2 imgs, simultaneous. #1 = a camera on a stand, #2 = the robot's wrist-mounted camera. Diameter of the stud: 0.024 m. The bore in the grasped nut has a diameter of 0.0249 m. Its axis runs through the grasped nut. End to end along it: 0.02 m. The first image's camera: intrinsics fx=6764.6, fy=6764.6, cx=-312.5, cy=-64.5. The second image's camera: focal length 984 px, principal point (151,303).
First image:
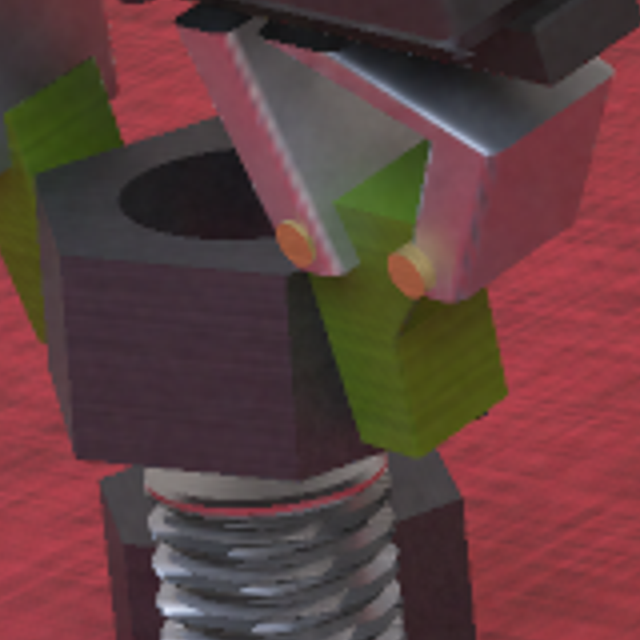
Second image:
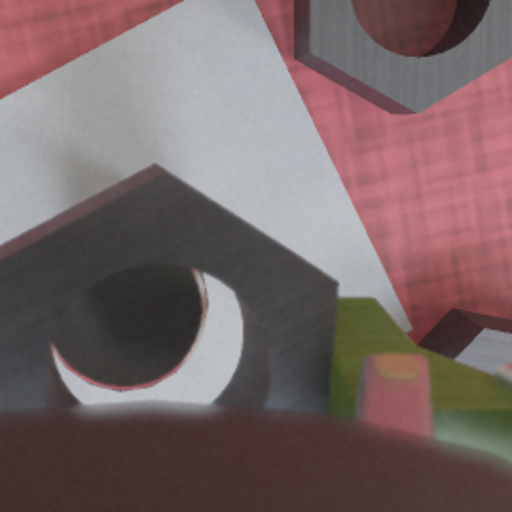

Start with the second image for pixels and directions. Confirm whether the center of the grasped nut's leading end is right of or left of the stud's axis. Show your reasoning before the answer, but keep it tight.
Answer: Leading end at (147,335), stud at (123,310)
Gap along the axis ≈ 7.7 mm
Pushed straight on, it lands at (147,323)
Its miss has a component of 24.7 px right
Scale that way ≈ 7.31 px/mm
Offset = 24.7 / 7.31 = 3.4 mm
Answer: right

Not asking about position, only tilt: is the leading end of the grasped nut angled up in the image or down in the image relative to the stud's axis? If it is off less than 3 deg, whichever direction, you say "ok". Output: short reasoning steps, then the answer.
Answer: Leading end at (147,335)
20 mm back along its center line: (157,375)
If it were straight, that would be at (147,375)
The difference has a component of 0.6 px down in the image
At about 8.85 px/mm, that's 0.6 / 8.85 = 0.1 mm
Its back end leans asin(0.1 / 20) = 0° that way
Answer: ok

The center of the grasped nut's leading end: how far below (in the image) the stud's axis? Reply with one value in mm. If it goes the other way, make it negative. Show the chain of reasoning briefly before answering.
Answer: Leading end at (147,335), stud at (123,310)
Gap along the axis ≈ 7.7 mm
Pushed straight on, it lands at (147,323)
Its miss has a component of 13.4 px down in the image
Scale that way ≈ 7.16 px/mm
Offset = 13.4 / 7.16 = 1.9 mm
Answer: 1.9
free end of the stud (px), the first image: (264,459)
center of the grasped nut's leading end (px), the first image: (264,395)
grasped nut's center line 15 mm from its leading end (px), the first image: (254,246)
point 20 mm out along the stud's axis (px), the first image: (244,259)
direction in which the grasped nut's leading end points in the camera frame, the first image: [0.09, 0.95, 0.30]
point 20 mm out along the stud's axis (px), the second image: (118,342)
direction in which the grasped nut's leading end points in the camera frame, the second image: [-0.06, -0.19, 0.98]
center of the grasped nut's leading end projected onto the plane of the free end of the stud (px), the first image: (272,472)
